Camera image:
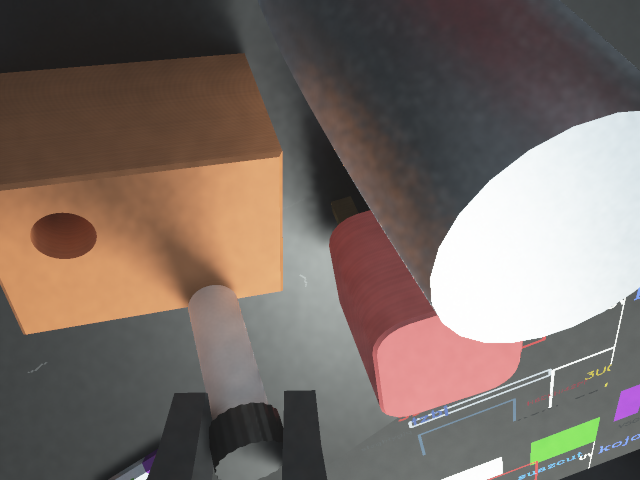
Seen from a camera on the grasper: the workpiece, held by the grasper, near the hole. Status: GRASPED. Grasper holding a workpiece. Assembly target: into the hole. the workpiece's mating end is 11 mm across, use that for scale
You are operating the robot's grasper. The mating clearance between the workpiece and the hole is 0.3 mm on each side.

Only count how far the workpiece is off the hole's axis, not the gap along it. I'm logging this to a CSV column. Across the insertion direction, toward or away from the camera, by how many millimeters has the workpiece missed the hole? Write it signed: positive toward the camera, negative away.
-21.6
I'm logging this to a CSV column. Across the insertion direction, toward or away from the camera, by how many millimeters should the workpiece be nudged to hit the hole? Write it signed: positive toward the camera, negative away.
21.6
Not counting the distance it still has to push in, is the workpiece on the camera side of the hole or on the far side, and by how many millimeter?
On the far side, 21.6 mm.
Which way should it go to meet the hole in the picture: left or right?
Left
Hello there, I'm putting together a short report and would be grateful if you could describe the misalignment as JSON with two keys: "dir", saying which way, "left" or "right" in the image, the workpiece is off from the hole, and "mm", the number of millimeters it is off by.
{"dir": "right", "mm": 27.9}
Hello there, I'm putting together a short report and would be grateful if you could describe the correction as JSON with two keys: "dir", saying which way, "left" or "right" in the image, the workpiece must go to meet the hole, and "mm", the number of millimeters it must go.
{"dir": "left", "mm": 27.9}
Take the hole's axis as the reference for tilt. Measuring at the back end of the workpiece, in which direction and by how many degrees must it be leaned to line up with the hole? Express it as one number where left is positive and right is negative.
+2.8°
